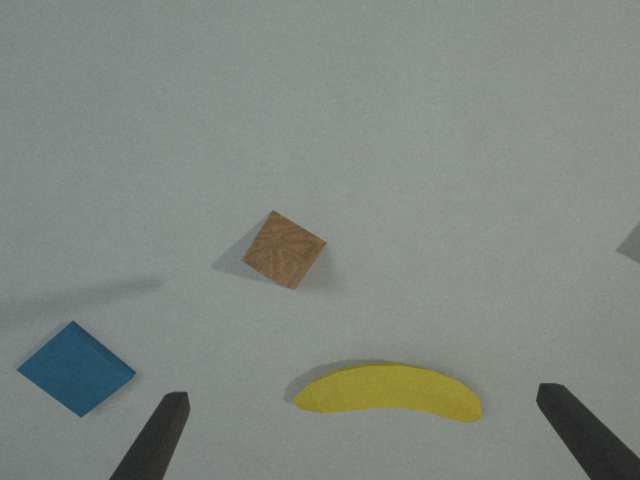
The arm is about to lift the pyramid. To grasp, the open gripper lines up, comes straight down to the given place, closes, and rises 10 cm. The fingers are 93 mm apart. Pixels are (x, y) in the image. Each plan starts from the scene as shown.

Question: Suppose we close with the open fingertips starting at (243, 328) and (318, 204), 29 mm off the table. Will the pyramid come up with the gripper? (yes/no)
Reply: yes

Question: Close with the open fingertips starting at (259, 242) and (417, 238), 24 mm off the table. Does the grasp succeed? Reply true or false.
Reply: false

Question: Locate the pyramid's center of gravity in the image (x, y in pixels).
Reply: (282, 258)

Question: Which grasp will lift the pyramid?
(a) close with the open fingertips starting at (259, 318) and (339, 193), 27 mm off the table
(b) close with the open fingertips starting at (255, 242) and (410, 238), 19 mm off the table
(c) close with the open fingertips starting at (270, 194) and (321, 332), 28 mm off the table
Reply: (a)

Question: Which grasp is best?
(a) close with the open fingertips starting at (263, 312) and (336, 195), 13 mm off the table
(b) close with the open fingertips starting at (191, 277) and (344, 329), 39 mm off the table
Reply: (a)

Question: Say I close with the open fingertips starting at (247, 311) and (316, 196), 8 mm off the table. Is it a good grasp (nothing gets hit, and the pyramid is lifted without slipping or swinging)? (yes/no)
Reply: yes

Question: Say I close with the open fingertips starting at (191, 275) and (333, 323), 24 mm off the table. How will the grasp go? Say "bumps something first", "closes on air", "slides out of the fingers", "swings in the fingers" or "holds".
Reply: closes on air

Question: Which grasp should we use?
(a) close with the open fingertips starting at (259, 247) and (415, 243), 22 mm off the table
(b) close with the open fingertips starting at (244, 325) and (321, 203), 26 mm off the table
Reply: (b)
